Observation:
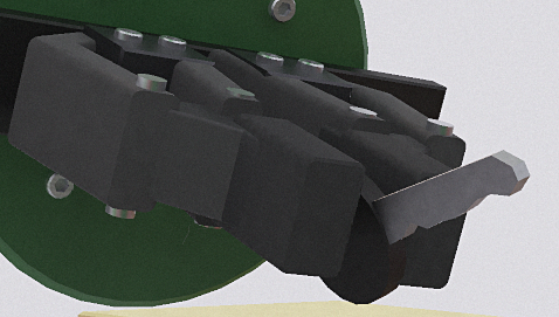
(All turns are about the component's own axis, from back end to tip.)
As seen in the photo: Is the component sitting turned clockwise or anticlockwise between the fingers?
Anticlockwise
